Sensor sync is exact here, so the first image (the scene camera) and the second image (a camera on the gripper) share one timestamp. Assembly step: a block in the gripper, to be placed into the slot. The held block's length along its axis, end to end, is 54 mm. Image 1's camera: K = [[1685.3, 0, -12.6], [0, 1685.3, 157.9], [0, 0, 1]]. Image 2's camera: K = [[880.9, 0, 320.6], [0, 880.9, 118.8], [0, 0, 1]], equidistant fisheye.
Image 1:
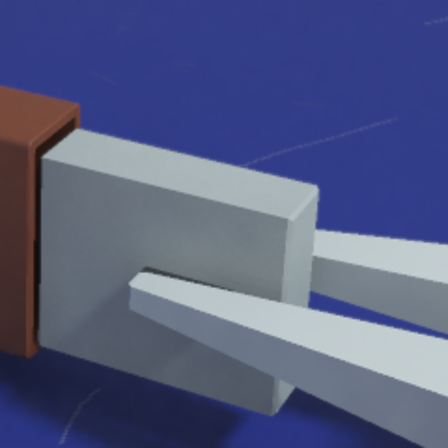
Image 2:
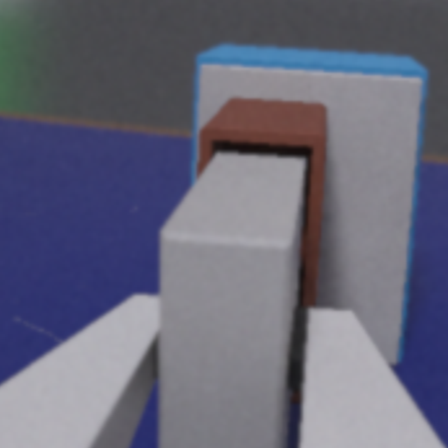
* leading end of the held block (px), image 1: (55, 237)
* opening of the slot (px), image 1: (54, 233)
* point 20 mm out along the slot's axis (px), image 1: (140, 256)
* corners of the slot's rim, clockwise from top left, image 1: (35, 148), (76, 115), (71, 309), (32, 348)
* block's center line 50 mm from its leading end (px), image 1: (278, 298)
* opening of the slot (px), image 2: (255, 272)
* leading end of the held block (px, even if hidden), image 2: (255, 277)
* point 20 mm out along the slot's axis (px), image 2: (245, 310)
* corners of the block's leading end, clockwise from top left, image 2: (221, 156), (300, 162), (287, 389), (213, 383)
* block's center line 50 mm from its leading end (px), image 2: (223, 398)
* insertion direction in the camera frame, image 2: [0.01, -0.14, 0.99]
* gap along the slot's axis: 0.2 mm
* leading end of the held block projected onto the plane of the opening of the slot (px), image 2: (255, 277)
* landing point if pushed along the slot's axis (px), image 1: (54, 237)
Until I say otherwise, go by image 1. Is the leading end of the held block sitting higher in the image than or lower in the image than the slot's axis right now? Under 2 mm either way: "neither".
neither
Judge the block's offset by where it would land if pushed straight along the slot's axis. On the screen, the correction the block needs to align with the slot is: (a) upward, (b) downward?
(a) upward
